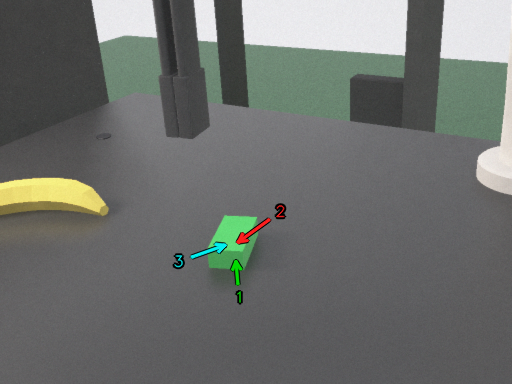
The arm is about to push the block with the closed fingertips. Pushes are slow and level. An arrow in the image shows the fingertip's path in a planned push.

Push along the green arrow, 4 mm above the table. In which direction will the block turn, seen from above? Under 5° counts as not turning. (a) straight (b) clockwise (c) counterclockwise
a
